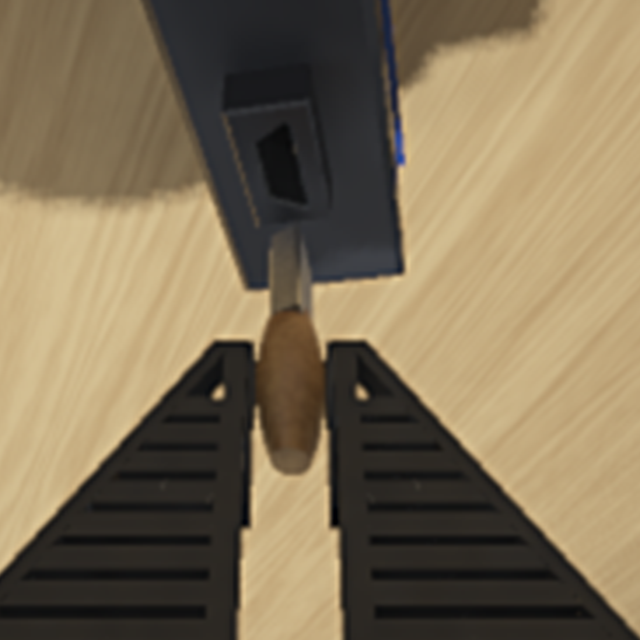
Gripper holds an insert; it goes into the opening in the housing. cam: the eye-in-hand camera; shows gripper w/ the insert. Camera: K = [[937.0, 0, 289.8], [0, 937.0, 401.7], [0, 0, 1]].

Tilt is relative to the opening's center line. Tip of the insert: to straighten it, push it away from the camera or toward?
Away
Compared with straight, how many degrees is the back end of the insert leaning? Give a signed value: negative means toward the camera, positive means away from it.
+2°
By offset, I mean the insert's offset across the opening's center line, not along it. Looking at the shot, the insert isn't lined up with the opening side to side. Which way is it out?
Right
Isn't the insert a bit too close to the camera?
No
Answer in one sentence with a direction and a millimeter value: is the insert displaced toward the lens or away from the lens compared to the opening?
It is displaced 15.3 mm away from the lens.
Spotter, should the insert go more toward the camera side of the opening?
Yes
